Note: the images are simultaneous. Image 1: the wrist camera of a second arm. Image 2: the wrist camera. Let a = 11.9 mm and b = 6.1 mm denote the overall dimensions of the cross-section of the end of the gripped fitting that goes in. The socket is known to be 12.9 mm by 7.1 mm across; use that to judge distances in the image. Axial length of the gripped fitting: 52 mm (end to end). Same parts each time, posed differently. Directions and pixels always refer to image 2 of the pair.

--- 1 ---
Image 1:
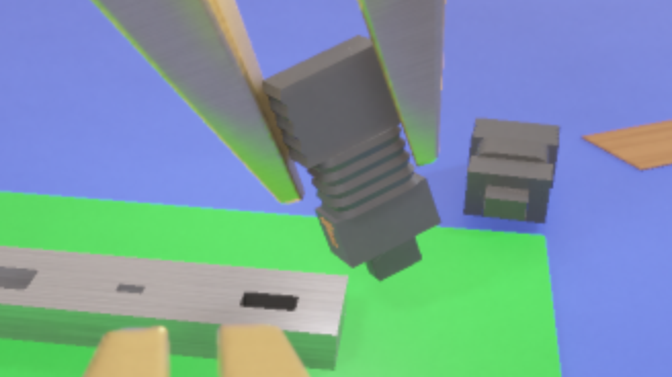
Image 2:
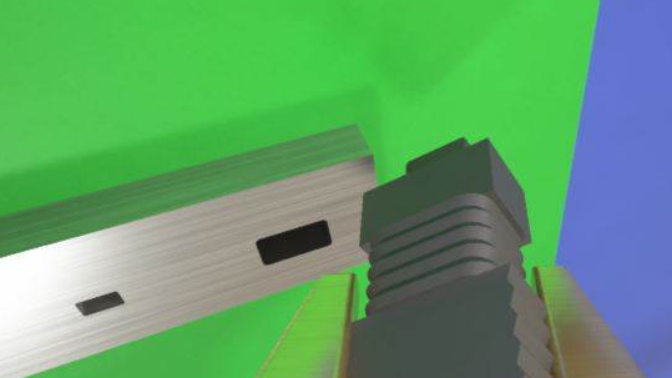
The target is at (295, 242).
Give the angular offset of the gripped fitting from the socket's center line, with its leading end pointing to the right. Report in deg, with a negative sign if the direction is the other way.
21

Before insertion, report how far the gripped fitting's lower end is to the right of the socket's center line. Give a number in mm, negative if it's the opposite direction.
30.0

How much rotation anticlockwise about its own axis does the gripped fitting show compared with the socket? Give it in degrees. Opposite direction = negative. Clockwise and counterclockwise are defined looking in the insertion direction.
29

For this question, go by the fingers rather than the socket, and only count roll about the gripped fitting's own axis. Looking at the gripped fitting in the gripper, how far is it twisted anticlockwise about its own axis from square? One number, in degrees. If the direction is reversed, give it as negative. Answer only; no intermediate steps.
29

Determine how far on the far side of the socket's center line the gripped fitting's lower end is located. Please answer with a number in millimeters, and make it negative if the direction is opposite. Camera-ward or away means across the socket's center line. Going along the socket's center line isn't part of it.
-6.9

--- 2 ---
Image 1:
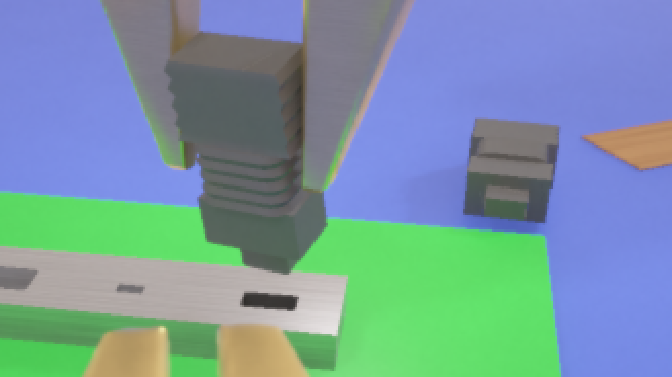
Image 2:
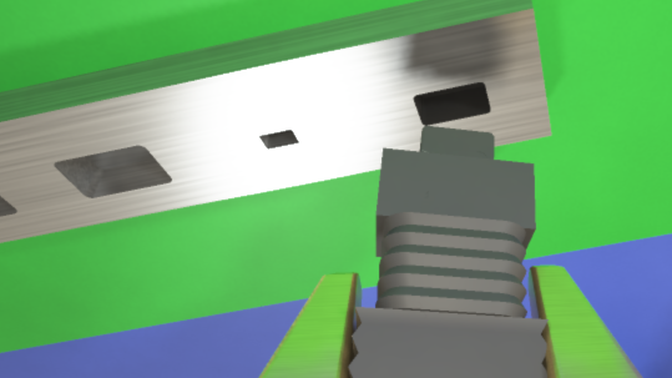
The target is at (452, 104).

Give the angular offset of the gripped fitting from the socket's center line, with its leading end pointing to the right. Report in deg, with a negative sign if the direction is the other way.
5

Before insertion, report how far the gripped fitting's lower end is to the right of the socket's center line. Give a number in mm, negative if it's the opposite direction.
0.3

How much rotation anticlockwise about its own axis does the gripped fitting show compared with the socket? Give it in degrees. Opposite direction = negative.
-19

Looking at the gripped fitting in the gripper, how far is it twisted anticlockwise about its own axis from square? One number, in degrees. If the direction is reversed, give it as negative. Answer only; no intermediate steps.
-6

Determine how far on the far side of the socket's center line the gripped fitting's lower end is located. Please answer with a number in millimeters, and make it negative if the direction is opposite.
-0.4

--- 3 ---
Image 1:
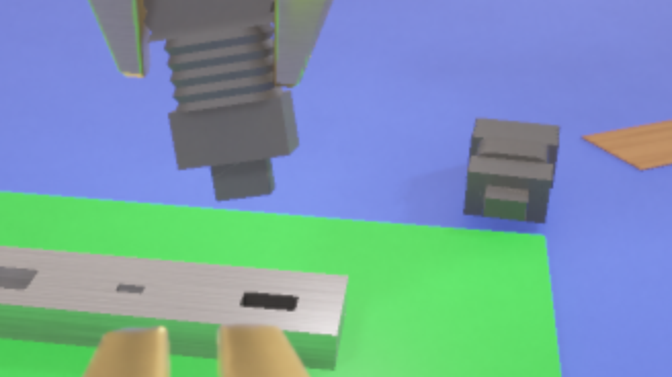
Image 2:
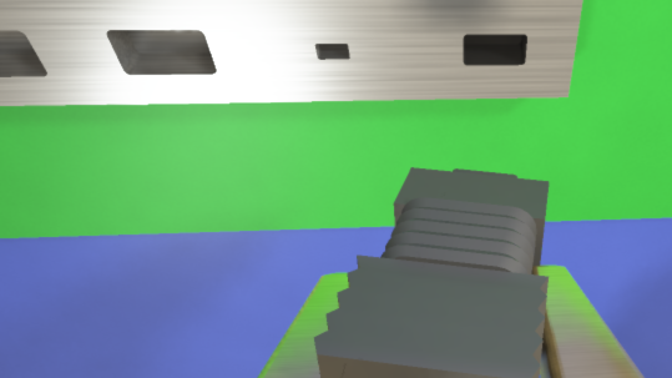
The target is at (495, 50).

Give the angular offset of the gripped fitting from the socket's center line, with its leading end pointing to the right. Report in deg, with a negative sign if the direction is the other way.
10

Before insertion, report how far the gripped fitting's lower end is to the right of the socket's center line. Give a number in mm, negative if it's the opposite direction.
-5.0

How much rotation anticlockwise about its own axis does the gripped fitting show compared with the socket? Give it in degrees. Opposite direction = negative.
0

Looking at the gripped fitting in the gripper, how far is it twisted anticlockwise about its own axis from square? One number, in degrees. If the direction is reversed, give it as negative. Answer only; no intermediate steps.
-1

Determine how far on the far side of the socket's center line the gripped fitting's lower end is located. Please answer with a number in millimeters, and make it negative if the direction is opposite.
8.4
